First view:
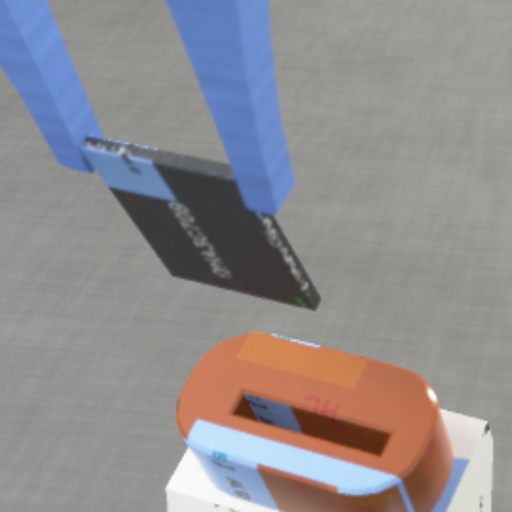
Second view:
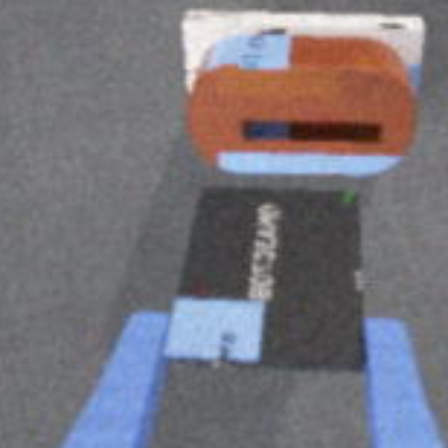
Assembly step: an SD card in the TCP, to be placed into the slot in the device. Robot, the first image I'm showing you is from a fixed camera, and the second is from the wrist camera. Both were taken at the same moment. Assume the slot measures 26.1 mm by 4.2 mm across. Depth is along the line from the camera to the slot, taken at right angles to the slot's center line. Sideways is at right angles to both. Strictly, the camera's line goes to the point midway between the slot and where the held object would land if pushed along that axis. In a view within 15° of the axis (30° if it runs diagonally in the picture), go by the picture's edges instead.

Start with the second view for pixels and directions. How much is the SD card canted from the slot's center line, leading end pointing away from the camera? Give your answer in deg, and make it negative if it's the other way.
-6
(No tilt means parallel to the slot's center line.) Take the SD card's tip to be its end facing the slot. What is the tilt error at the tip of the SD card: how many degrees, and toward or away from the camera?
6° toward the camera
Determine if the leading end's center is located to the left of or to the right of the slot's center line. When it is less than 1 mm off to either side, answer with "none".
left
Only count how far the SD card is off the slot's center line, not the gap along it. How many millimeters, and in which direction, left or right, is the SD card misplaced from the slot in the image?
5.1 mm, left
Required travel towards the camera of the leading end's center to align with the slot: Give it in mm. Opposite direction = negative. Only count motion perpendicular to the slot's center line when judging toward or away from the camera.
-4.3
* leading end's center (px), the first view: [245, 287]
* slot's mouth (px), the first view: [309, 422]
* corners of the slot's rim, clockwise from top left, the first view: [243, 391], [391, 431], [380, 454], [231, 412]
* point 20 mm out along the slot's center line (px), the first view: [275, 348]
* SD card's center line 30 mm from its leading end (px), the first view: [166, 165]
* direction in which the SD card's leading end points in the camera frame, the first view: [0.25, 0.50, 0.83]
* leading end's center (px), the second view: [280, 193]
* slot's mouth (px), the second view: [312, 133]
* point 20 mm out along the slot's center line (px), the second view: [312, 192]
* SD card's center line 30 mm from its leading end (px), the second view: [266, 351]
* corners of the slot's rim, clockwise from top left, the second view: [243, 121], [383, 125], [381, 144], [243, 141]
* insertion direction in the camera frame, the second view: [0.01, -0.54, 0.84]
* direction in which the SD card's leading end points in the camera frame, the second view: [0.03, -0.63, 0.78]
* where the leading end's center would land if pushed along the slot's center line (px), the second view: [286, 111]
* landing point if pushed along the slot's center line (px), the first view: [293, 391]
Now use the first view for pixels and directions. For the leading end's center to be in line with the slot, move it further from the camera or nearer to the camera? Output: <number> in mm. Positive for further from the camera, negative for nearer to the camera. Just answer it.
-6.7
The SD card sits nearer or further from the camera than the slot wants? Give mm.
Further, 6.7 mm.
